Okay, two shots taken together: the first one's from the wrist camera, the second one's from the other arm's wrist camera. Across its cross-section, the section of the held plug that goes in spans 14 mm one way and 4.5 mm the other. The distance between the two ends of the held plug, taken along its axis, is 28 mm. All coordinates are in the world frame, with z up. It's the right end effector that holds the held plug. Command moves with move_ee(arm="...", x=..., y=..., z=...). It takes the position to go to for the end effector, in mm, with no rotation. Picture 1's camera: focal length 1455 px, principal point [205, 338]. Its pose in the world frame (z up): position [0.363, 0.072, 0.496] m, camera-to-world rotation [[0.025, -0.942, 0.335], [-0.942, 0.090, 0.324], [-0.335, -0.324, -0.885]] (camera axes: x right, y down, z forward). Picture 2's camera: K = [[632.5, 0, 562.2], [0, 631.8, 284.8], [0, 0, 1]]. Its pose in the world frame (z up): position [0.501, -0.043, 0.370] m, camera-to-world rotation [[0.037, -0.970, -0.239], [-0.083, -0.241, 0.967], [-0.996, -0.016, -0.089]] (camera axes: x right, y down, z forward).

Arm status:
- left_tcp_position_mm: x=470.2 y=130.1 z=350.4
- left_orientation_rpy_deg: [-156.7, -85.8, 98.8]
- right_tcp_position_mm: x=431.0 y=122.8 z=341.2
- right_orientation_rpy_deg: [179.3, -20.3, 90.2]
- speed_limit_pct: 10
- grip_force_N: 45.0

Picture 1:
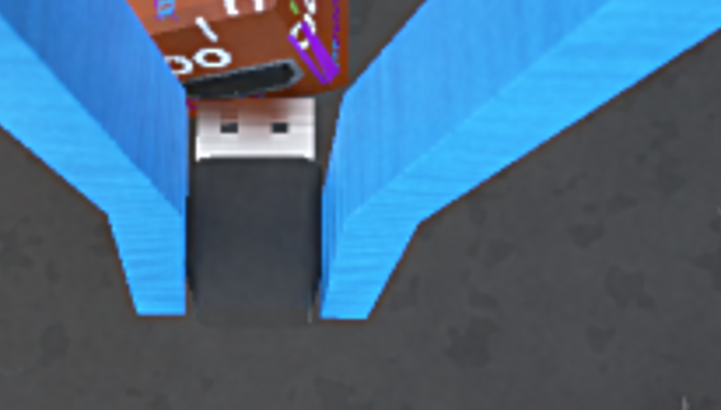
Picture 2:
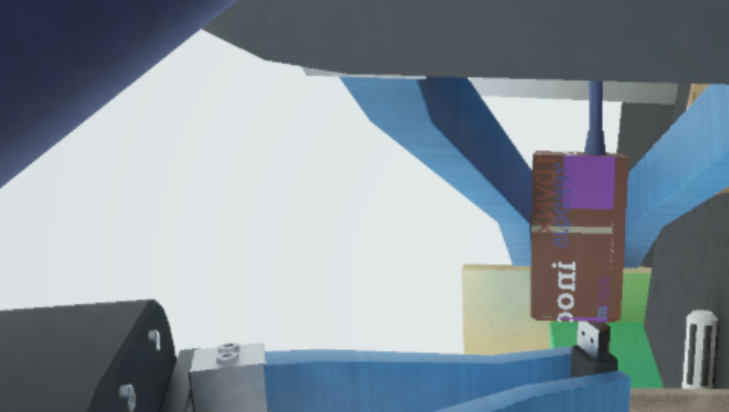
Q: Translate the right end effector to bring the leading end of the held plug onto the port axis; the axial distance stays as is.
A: move_ee(arm="right", x=431.0, y=124.2, z=343.0)
